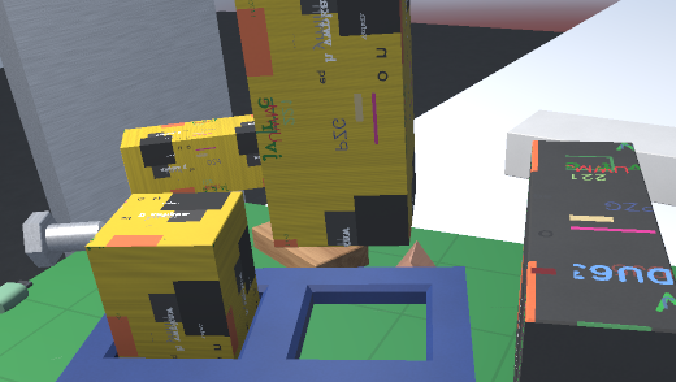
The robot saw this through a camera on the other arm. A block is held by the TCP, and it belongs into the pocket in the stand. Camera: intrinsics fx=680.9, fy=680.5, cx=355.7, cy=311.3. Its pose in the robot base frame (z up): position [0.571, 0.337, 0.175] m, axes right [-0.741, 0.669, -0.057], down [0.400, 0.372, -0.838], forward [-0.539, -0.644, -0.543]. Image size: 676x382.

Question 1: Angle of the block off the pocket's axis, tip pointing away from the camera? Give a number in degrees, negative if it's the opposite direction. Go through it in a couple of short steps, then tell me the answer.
Tip at (349, 217)
50 mm back along its center line: (334, 44)
If it were straight, that would be at (338, 43)
The difference has a component of 0.0 px toward the camera
At about 0.81 px/mm, that's 0.0 / 0.81 = 0.0 mm
Its upper end leans asin(0.0 / 50) = 0° that way
So: 0
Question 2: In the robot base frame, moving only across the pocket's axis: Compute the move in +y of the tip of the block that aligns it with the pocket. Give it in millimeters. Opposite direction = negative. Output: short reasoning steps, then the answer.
Move right ≈ 2.5 mm, along [-0.76, 0.65, 0.00]
Move away from the camera ≈ 0.3 mm, along [-0.65, -0.76, 0.00]
y: 2.5 × 0.65 + 0.3 × -0.76 = 1.4 mm
So: 1.4
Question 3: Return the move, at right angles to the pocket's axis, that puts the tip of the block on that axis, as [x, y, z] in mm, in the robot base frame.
[-2.1, 1.4, 0.0]
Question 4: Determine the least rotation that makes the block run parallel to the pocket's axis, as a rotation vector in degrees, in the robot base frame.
[-1, -1, 0]
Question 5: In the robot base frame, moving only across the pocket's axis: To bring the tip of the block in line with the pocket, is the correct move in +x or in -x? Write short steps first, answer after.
Move right ≈ 2.5 mm, along [-0.76, 0.65, 0.00]
Move away from the camera ≈ 0.3 mm, along [-0.65, -0.76, 0.00]
x: 2.5 × -0.76 + 0.3 × -0.65 = -2.1 mm
So: -x
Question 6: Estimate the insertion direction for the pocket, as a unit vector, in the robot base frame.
[0.00, 0.00, -1.00]
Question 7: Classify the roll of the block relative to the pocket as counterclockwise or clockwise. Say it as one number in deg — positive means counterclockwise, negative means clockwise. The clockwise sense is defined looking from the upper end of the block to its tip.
-2
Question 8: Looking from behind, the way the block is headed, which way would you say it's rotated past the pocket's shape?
Clockwise.
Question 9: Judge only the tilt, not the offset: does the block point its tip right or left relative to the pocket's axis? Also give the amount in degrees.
right, 1 deg
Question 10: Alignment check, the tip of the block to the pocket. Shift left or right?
right
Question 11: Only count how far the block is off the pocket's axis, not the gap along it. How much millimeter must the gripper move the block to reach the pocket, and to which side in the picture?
2.5 mm to the right
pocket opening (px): (364, 318)
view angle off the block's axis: 65 deg
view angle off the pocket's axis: 56 deg
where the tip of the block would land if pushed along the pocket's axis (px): (356, 319)
